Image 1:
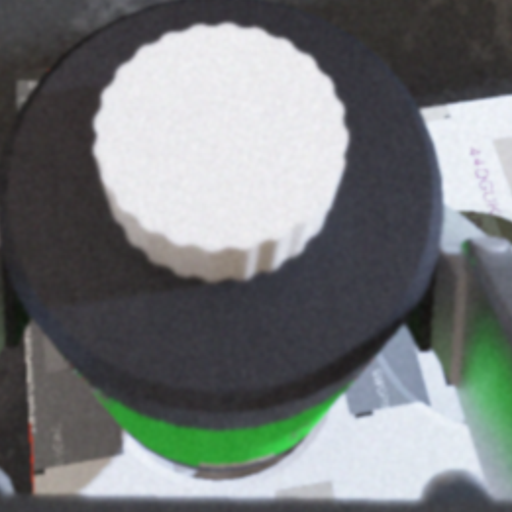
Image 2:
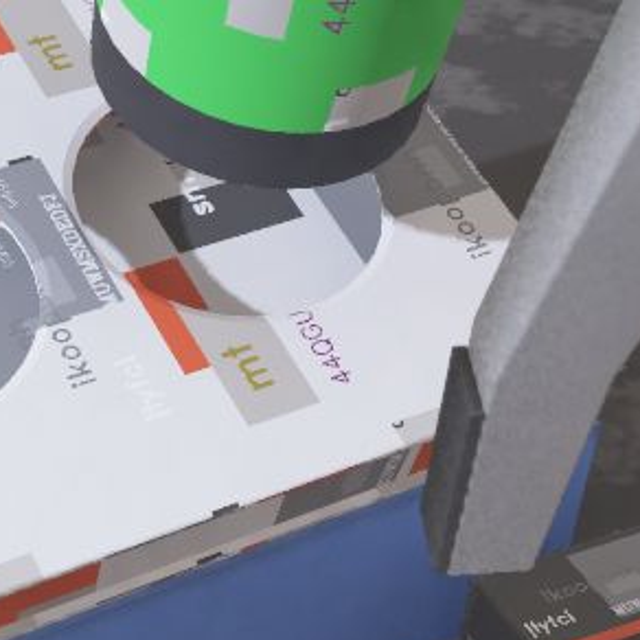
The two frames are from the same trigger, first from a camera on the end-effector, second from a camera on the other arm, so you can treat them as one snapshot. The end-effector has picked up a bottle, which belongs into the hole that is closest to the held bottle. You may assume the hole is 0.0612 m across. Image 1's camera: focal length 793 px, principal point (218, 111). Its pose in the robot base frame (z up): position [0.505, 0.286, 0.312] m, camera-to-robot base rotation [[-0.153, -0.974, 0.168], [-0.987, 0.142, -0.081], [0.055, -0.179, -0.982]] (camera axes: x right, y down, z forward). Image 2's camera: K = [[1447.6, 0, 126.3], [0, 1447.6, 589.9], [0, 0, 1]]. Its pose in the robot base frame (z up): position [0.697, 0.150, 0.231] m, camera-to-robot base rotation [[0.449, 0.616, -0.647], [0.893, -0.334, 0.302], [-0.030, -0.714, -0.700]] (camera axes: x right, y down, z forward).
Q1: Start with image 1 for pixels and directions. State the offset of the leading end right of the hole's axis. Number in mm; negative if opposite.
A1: -0.1

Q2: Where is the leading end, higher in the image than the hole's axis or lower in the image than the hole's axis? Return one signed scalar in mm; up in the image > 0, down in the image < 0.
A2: -0.7

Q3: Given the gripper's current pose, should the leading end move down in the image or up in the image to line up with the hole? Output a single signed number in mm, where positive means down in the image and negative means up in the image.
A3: -0.7

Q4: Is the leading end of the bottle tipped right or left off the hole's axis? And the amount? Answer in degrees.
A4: 0.0 deg
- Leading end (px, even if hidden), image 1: (218, 335)
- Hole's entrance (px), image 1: (218, 356)
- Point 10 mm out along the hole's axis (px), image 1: (218, 348)
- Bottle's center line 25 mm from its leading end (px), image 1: (218, 308)
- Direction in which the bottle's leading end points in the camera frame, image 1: [0.00, 0.48, 0.88]
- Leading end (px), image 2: (256, 72)
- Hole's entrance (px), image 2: (229, 190)
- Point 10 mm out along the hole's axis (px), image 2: (239, 151)
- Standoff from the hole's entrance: 28.1 mm
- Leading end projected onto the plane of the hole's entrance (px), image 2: (229, 187)
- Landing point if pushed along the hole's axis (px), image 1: (217, 358)
